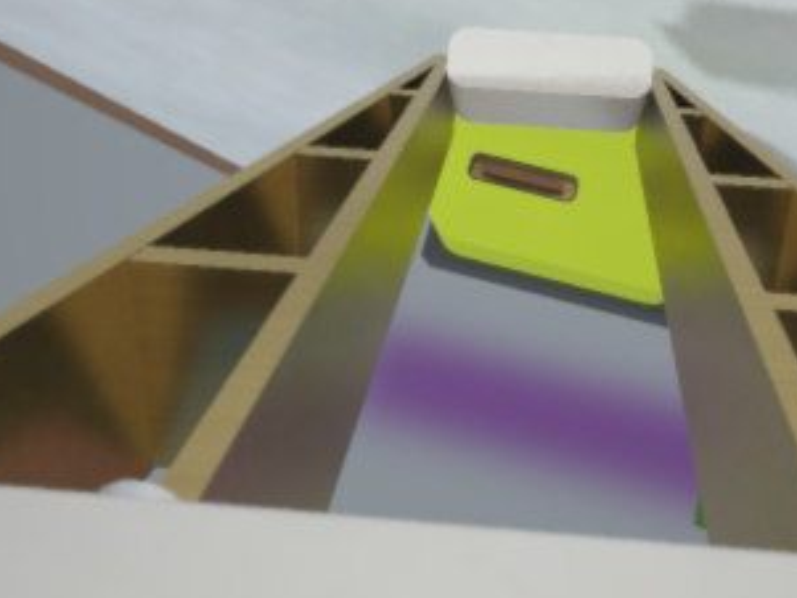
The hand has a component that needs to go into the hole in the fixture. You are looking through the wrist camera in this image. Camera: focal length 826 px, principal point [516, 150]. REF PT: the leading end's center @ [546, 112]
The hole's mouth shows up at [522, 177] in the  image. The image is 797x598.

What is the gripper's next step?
Roll the component 10 degrees clockwise, as seen from its rear end. Shift the component 5 mm to the left and 6 mm toward the top of the picture. Then push it straight in.
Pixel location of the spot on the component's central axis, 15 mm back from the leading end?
[547, 85]
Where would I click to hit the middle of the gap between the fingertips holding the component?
[546, 100]
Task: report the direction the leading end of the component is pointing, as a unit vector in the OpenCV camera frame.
[0.01, 0.29, 0.96]
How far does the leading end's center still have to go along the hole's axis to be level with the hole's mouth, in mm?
Can't tell exactly from this far: roughly 64 to 89 mm. A closer look would help.
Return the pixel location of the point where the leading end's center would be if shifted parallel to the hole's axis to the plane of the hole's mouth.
[540, 197]
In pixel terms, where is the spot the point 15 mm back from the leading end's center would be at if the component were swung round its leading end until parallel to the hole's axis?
[547, 85]
